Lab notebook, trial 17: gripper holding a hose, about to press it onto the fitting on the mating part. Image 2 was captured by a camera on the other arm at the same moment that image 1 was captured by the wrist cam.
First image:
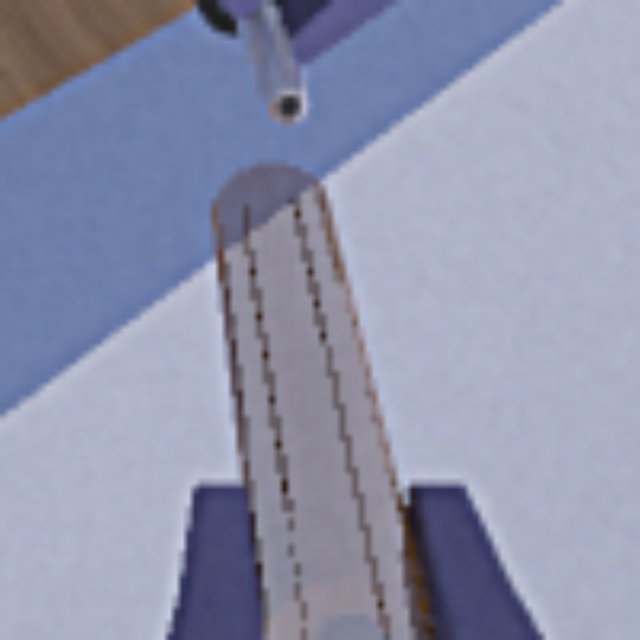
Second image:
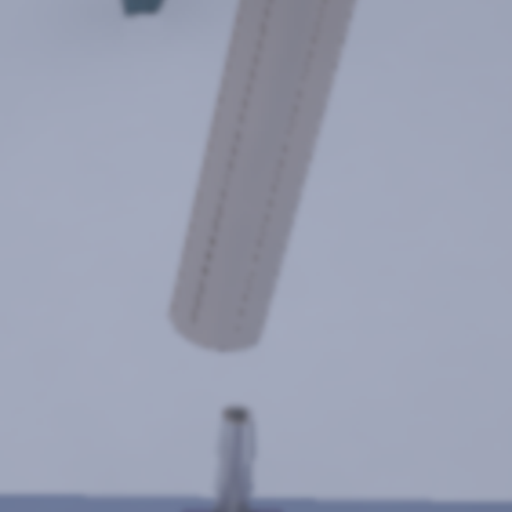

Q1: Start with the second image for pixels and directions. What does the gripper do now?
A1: Swing the hose's back end 9 degrees to the left, pivoting on its leading end. Move the hose 2.9 mm to the right and 5.7 mm nearer to the camera. Then guide it straight on.
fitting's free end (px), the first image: [289, 107]
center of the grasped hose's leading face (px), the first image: [271, 214]
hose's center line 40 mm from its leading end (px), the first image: [326, 520]
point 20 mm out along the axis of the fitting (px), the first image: [340, 249]
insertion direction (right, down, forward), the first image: [-0.08, -0.47, 0.88]
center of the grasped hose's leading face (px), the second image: [214, 324]
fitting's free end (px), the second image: [238, 414]
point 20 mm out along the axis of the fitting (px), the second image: [250, 239]
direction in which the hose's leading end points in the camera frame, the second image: [-0.16, 0.86, 0.49]
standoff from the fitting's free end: 6.6 mm
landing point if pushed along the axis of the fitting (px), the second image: [212, 377]
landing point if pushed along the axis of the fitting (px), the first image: [257, 169]
